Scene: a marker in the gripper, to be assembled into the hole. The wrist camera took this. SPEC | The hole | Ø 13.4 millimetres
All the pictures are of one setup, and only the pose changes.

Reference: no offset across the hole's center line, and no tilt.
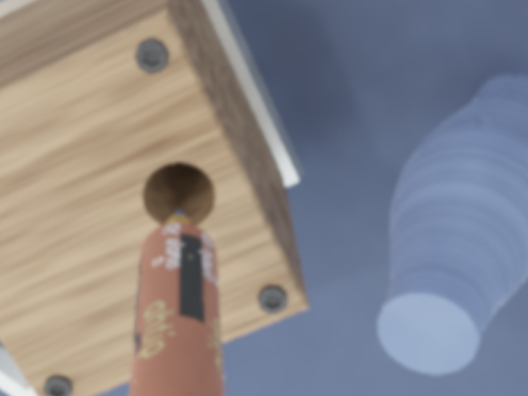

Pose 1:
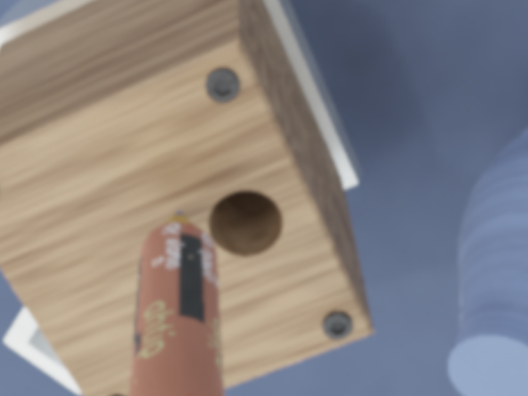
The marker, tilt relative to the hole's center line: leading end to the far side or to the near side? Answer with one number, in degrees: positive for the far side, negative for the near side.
4
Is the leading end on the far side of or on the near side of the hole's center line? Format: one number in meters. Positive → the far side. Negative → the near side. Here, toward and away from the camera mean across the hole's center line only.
-0.0025
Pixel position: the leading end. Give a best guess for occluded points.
[178, 214]
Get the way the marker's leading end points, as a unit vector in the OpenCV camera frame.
[-0.02, -0.50, 0.87]

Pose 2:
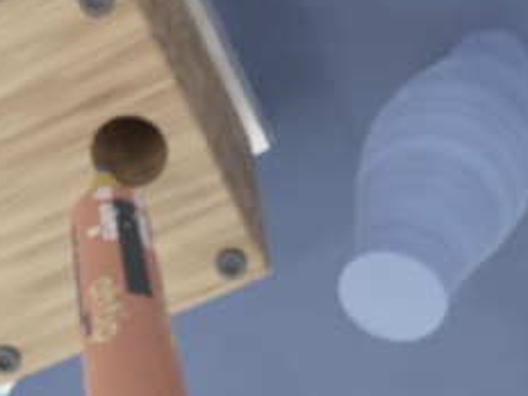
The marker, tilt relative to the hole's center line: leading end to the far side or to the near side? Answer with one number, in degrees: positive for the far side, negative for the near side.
-4
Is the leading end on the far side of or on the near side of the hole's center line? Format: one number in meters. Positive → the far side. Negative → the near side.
0.0040
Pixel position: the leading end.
[101, 170]
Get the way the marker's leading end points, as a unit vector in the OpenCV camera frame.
[-0.14, -0.57, 0.81]

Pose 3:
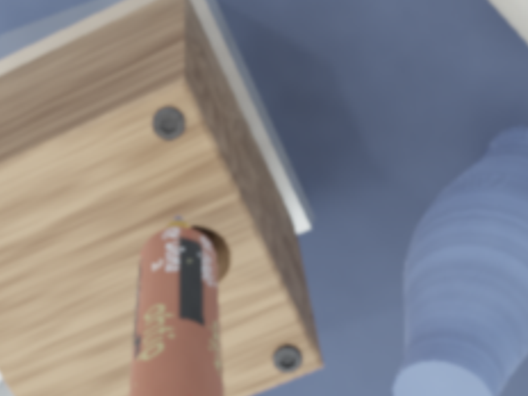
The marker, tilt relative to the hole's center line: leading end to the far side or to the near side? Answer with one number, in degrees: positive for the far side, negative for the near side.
1
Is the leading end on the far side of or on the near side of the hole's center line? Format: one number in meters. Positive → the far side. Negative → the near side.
-0.0092
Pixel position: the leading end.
[178, 219]
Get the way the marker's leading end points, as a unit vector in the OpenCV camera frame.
[-0.02, -0.49, 0.87]

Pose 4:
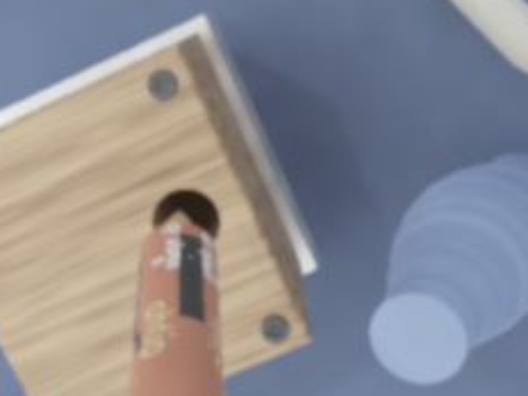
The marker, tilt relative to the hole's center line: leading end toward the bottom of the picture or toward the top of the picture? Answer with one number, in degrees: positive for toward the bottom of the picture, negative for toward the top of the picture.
-13
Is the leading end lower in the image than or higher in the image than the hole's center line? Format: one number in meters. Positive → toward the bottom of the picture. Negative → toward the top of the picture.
-0.0053
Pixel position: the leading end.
[178, 214]
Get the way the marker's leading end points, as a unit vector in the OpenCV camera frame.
[-0.02, -0.50, 0.87]

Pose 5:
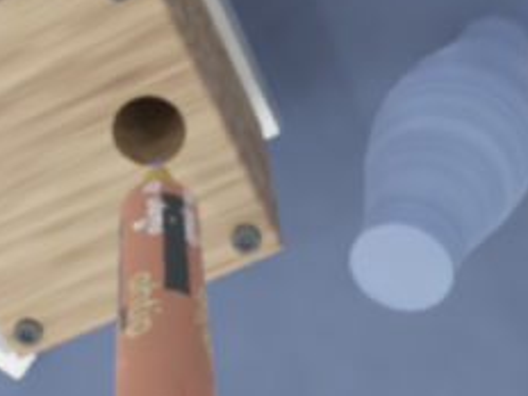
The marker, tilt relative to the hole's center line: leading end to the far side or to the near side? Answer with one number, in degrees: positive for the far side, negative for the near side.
-6
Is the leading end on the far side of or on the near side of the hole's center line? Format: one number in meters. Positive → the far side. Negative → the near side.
0.0021
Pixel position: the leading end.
[157, 163]
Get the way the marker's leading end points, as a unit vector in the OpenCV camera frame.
[-0.05, -0.58, 0.81]

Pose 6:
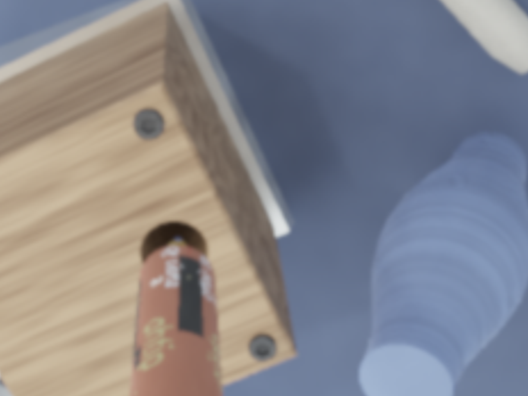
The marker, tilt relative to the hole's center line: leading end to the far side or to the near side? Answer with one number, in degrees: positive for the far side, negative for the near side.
2
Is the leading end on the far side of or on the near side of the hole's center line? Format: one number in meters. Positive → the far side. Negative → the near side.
-0.0096
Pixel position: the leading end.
[177, 241]
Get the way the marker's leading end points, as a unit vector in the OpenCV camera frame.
[-0.02, -0.45, 0.90]
